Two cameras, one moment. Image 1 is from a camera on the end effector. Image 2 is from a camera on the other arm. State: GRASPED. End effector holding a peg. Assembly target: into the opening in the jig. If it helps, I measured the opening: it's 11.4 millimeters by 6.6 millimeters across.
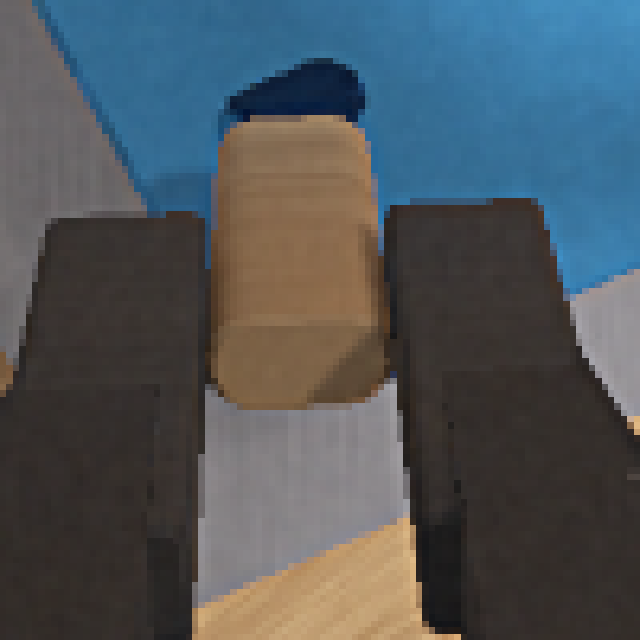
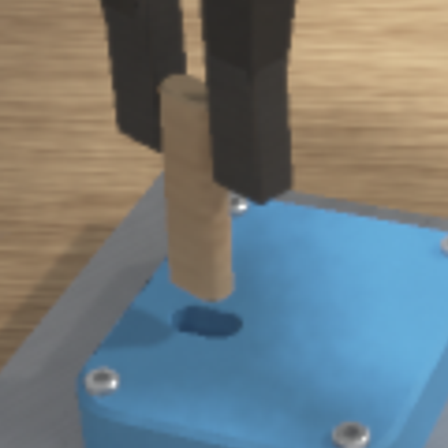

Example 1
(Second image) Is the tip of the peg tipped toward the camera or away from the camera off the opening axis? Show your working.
Tip at (201, 285)
30 mm back along its center line: (193, 108)
If it were straight, that would be at (185, 112)
The difference has a component of 3.9 px away from the camera
At about 3.64 px/mm, that's 3.9 / 3.64 = 1.1 mm
Its back end leans asin(1.1 / 30) = 2° that way, so its tip points toward the camera
Answer: Toward

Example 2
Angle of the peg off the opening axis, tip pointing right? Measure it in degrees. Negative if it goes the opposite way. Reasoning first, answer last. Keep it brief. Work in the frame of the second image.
Tip at (201, 285)
30 mm back along its center line: (193, 108)
If it were straight, that would be at (185, 112)
The difference has a component of 8.6 px right
At about 7.14 px/mm, that's 8.6 / 7.14 = 1.2 mm
Its back end leans asin(1.2 / 30) = 2° that way, so its tip points left
Answer: -2

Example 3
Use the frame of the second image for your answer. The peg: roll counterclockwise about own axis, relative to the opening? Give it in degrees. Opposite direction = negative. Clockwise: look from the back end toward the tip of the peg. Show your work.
Across its tip, its midline runs from (188, 292) to (213, 279)
Matched to the opening, that would run from (194, 294) to (208, 277)
So it's rolled about 24° clockwise
Answer: -24
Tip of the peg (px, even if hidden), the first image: (293, 154)
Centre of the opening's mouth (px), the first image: (290, 114)
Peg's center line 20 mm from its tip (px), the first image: (297, 269)
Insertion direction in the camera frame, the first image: [-0.08, -0.32, 0.94]
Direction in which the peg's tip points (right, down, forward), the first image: [-0.08, -0.27, 0.96]
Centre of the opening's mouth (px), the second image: (205, 321)
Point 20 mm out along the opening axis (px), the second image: (194, 211)
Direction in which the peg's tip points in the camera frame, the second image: [0.01, 0.85, 0.53]
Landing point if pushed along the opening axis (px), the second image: (204, 322)
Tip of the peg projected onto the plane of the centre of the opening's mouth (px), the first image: (292, 117)

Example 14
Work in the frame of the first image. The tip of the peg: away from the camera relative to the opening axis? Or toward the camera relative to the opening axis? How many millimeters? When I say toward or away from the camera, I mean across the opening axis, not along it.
0.2 mm away

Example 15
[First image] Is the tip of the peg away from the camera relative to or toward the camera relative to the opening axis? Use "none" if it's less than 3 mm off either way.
none
